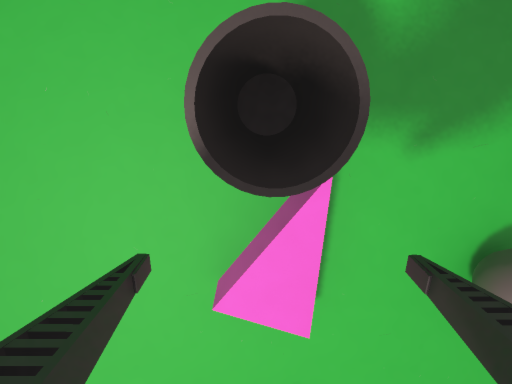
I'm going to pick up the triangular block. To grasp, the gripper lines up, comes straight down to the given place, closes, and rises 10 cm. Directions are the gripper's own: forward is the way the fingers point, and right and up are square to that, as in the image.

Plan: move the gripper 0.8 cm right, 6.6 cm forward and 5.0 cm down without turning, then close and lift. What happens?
It's held firmly, and lifts cleanly.
